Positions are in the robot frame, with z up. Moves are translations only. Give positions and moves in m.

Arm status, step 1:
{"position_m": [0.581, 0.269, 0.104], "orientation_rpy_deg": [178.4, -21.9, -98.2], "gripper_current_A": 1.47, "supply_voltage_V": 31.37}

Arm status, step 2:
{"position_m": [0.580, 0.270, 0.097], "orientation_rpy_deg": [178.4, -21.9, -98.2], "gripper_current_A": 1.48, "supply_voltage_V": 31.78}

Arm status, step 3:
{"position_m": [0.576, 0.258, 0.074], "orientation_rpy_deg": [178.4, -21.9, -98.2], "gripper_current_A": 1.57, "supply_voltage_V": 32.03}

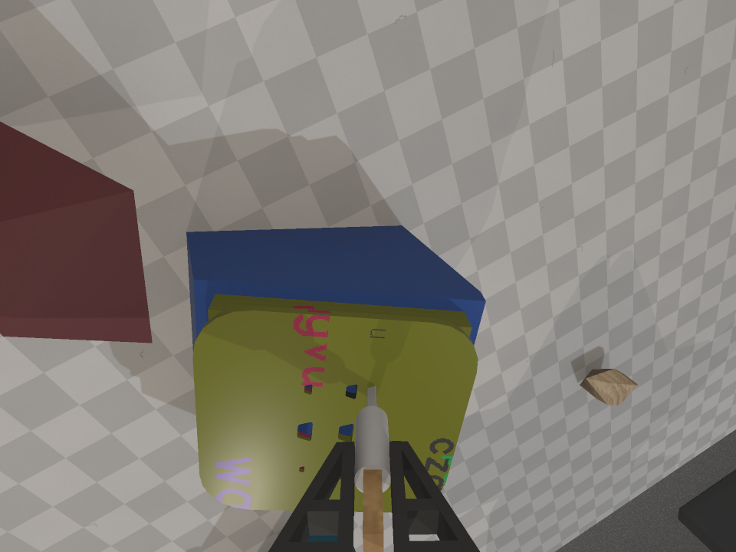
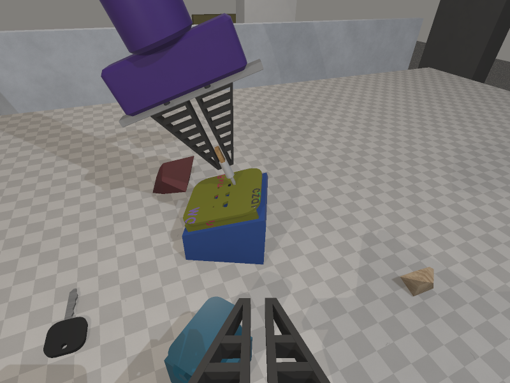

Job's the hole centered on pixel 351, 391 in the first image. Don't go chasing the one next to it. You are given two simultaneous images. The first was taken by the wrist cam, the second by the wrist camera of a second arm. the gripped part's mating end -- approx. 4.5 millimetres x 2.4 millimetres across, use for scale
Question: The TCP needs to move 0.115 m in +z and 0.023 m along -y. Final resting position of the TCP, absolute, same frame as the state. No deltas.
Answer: [0.576, 0.235, 0.189]

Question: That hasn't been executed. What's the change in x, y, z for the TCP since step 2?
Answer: [-0.004, -0.012, -0.023]

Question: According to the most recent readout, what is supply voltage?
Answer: 32.03 V
